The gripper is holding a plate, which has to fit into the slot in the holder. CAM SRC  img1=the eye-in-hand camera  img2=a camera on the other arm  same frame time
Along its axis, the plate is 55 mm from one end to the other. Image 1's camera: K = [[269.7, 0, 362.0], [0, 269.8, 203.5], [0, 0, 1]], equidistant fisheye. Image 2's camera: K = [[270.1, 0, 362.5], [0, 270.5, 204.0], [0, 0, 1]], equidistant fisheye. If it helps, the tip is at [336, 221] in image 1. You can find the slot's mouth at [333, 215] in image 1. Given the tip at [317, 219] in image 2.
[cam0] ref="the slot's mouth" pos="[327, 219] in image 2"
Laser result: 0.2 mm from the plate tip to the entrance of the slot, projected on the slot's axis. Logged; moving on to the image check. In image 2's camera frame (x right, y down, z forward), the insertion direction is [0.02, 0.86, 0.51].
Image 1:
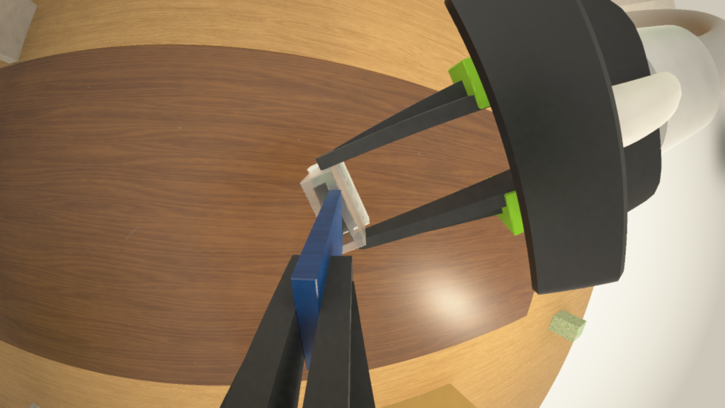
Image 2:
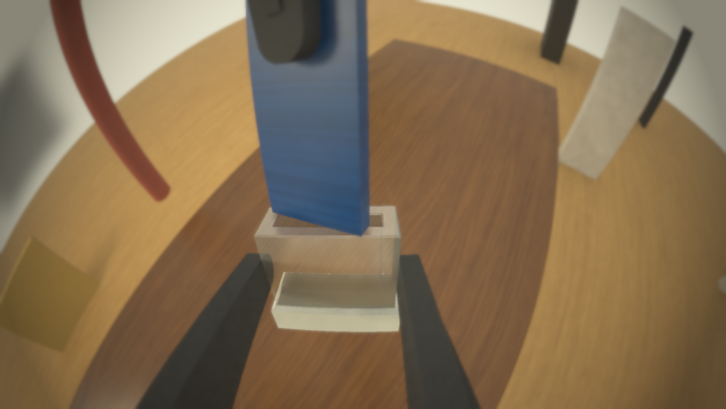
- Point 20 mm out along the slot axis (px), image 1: [326, 239]
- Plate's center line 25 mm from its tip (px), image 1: [328, 254]
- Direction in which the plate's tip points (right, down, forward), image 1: [-0.01, -0.30, 0.96]
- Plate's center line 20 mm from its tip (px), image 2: [307, 128]
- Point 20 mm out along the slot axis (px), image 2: [319, 128]
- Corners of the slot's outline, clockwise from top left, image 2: [279, 214], [381, 213], [382, 225], [273, 225]
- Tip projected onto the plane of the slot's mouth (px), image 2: [317, 219]
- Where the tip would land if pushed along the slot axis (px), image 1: [336, 220]

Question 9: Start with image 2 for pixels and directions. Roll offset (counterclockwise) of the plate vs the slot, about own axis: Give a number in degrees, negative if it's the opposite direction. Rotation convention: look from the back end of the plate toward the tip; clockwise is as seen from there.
-24

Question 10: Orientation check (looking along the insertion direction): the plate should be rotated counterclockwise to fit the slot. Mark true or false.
True

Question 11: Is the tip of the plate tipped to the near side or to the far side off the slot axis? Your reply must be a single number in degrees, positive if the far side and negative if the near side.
0
